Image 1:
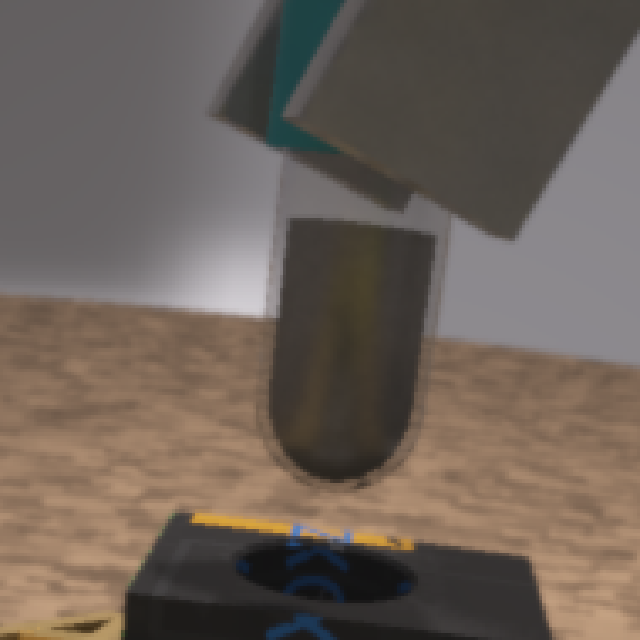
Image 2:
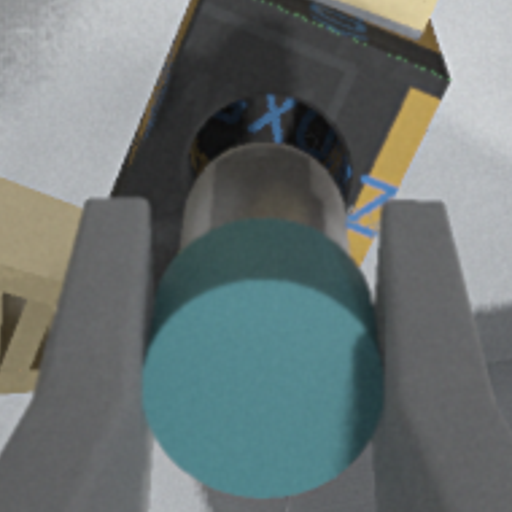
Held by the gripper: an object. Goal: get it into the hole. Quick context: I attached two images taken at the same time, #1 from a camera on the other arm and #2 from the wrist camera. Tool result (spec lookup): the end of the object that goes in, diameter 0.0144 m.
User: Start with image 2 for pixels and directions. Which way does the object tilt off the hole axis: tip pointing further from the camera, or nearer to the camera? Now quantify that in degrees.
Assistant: 0 degrees
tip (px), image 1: (329, 487)
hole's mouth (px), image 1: (324, 569)
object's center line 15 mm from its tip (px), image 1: (351, 316)
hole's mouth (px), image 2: (266, 174)
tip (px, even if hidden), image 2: (265, 196)
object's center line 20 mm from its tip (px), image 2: (264, 279)
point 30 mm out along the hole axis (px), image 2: (266, 297)
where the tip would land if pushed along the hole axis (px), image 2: (265, 169)
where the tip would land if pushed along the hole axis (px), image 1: (319, 569)
